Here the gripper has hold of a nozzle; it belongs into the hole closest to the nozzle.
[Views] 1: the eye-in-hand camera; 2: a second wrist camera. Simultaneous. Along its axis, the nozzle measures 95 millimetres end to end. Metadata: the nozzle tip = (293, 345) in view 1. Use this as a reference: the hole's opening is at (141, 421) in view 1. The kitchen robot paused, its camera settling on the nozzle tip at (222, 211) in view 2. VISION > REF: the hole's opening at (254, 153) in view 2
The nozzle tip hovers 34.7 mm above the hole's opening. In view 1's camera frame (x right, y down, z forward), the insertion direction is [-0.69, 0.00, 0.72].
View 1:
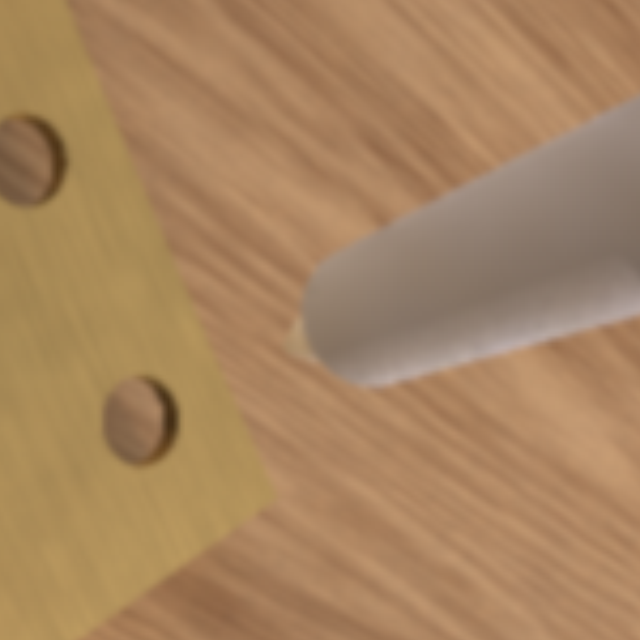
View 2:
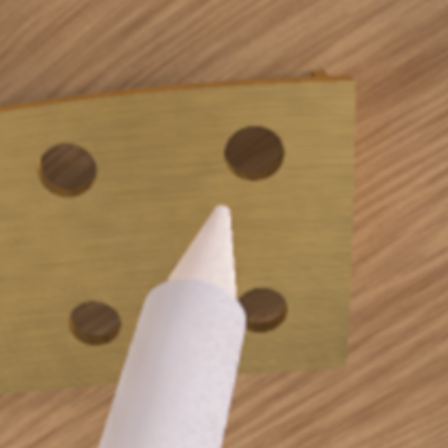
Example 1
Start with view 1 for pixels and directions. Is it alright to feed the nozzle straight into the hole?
No. Tilt the nozzle's tail end 6° toward the bottom of the picture and 18° away from the viewer, pivoting on its tip. Move the nozzle 9 mm toward the bottom of the picture. Then push it straight in.
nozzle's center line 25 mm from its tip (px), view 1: (373, 313)
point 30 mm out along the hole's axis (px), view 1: (272, 424)
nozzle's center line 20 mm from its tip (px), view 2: (199, 298)
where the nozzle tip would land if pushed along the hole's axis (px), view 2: (211, 138)
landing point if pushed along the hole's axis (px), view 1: (138, 352)

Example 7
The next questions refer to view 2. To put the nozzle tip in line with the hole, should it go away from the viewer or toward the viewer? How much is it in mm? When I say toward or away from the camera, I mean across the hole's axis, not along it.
5 mm away

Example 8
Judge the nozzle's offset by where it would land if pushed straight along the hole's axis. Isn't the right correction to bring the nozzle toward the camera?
No
